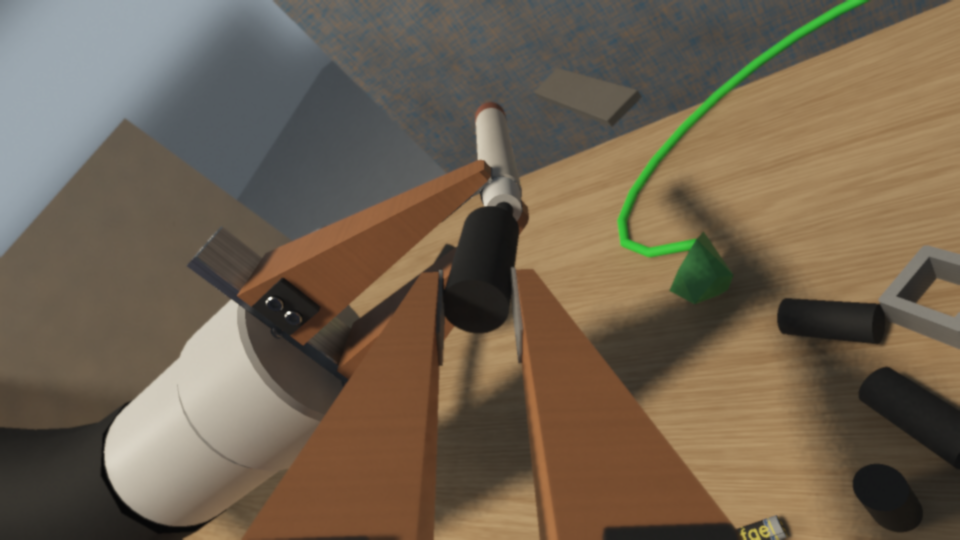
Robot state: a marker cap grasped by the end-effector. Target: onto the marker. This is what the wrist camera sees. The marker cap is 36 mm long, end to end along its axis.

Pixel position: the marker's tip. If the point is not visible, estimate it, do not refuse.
(505, 223)
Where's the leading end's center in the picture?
(491, 230)
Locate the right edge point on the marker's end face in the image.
(511, 222)
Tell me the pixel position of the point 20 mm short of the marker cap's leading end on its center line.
(483, 269)
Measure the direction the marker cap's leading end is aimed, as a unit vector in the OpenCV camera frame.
[0.12, -0.57, 0.81]
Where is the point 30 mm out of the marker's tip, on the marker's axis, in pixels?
(512, 272)
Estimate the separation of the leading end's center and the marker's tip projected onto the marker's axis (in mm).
6
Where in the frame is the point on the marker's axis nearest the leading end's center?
(506, 231)
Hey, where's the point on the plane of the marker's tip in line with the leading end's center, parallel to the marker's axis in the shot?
(490, 222)
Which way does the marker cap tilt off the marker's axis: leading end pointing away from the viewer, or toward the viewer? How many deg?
4° toward
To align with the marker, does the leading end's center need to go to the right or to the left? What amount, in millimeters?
4 mm right
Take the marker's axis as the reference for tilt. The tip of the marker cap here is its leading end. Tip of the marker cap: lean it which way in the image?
Left
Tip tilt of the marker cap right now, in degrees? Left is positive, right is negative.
-9°
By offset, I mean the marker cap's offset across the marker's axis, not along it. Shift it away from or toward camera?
Away
